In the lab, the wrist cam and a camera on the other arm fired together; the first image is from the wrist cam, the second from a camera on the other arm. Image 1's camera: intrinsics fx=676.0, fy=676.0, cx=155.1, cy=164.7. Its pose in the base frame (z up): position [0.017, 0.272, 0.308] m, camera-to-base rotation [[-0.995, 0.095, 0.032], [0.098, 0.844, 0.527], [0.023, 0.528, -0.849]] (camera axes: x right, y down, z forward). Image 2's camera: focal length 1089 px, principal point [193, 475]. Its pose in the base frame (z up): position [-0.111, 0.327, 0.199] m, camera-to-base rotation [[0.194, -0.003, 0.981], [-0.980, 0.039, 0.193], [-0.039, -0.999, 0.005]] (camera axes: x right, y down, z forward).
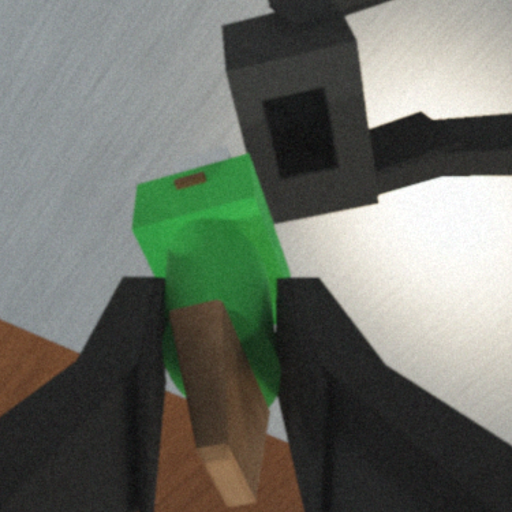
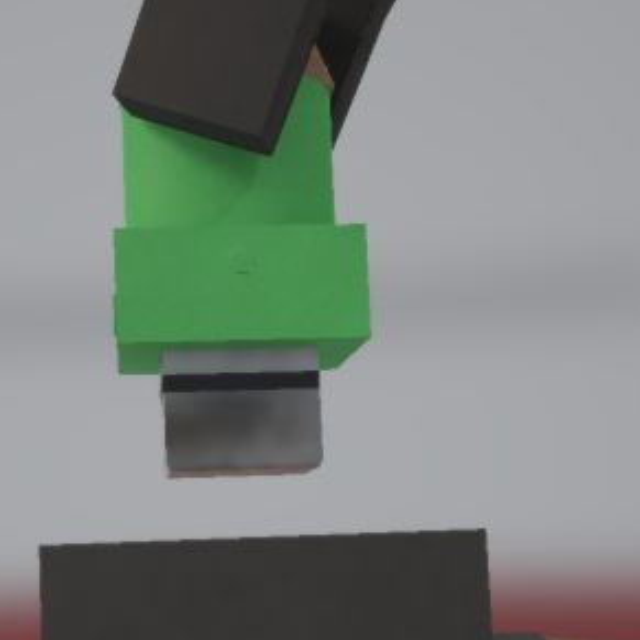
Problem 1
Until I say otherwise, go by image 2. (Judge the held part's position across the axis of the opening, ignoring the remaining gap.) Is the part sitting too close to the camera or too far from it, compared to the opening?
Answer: Too far
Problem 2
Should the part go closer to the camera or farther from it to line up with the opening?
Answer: Closer
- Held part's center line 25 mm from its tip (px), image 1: [218, 274]
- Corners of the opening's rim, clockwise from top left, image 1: [263, 102], [323, 88], [337, 167], [280, 179]
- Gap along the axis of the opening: 0.0078 m
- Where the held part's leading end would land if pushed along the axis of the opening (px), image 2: [243, 542]
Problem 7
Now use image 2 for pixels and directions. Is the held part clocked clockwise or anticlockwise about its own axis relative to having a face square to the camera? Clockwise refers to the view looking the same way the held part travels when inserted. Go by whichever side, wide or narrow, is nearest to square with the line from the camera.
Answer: Anticlockwise
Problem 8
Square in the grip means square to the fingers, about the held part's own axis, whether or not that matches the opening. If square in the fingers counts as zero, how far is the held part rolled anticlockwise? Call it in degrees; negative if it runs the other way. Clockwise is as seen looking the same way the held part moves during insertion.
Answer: 18
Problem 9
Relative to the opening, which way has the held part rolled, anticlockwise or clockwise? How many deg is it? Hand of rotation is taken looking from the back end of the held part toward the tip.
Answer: 4 degrees anticlockwise
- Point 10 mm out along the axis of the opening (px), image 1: [308, 163]
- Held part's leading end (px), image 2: [240, 473]
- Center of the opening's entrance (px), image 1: [301, 135]
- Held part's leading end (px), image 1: [214, 186]
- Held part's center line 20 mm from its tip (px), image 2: [233, 298]
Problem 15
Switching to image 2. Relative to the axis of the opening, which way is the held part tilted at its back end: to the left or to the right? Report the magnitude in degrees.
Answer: 0 degrees
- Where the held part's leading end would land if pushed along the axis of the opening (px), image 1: [213, 164]
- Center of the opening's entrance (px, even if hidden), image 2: [272, 538]
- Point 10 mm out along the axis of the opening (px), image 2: [267, 434]
